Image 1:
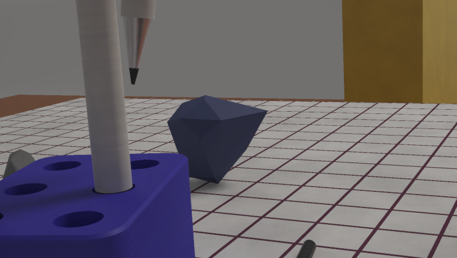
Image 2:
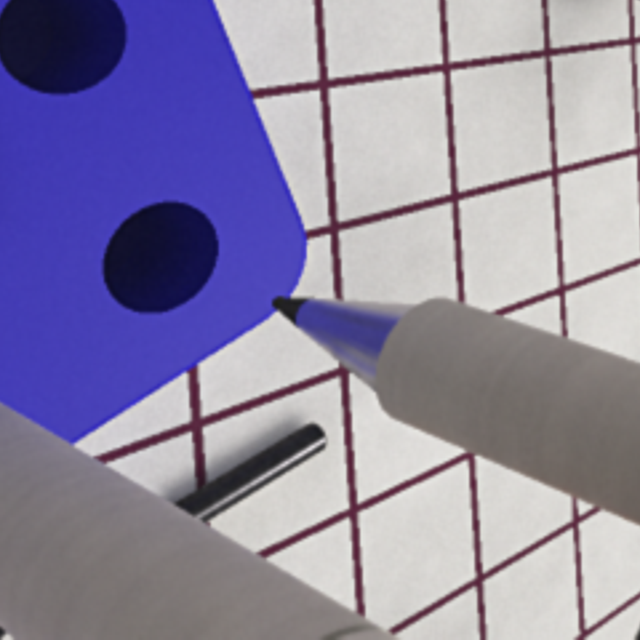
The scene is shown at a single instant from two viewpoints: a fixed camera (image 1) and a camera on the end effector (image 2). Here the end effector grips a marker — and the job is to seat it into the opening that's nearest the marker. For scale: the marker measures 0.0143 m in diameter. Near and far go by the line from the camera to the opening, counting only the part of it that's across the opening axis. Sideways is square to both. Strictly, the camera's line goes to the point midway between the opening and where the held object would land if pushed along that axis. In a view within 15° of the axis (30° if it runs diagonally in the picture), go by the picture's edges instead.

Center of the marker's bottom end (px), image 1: x=132, y=84
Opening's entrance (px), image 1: x=140, y=164
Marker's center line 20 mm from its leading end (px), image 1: x=136, y=37
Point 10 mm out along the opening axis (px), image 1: x=138, y=142
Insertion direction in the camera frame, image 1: [0.06, 0.98, 0.20]
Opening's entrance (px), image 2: x=162, y=257
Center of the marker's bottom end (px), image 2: x=276, y=301
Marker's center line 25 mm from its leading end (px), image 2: x=407, y=352
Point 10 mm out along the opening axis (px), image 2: x=194, y=266
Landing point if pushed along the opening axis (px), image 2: x=153, y=264
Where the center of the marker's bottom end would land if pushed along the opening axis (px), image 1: x=140, y=165
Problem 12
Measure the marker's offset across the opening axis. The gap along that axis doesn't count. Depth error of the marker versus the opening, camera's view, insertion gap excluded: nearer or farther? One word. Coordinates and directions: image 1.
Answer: nearer
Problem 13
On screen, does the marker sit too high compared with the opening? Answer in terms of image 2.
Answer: No
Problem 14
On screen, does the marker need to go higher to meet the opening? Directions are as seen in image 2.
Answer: Yes
